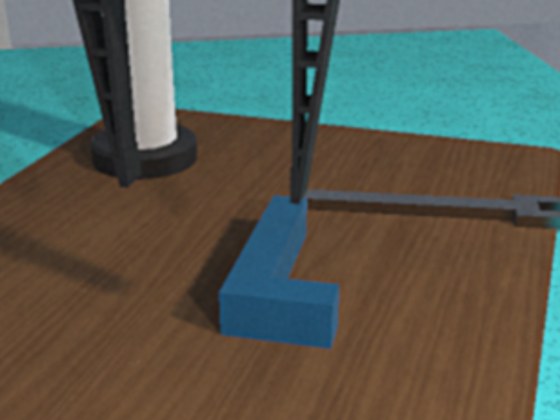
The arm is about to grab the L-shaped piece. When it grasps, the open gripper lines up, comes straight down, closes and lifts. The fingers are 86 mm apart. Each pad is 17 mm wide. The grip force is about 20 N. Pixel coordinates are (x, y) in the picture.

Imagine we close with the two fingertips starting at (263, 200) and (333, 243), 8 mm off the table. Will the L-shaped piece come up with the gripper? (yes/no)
no
